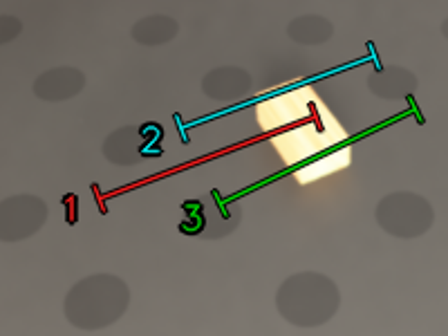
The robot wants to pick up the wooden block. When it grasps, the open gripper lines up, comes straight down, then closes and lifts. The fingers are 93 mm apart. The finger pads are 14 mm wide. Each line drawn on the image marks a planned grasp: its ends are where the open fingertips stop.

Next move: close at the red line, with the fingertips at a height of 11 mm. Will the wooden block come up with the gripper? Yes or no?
No
